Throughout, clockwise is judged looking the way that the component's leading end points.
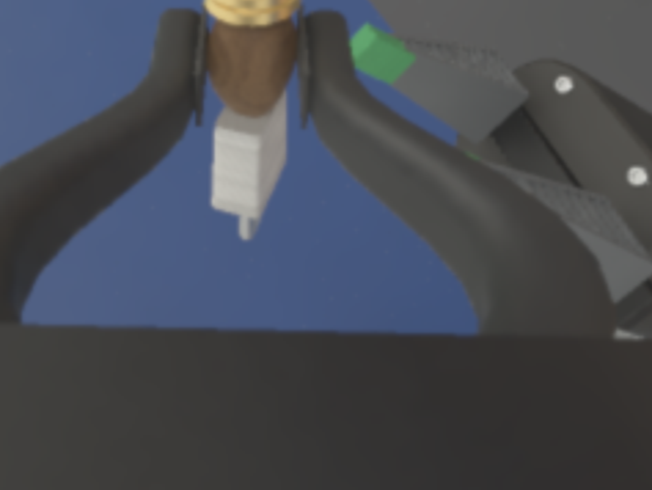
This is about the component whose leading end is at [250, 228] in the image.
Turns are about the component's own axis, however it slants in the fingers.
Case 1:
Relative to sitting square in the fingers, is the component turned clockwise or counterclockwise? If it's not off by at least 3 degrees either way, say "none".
Clockwise
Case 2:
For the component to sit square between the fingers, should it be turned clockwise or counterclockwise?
Counterclockwise
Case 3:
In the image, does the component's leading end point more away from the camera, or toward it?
Away
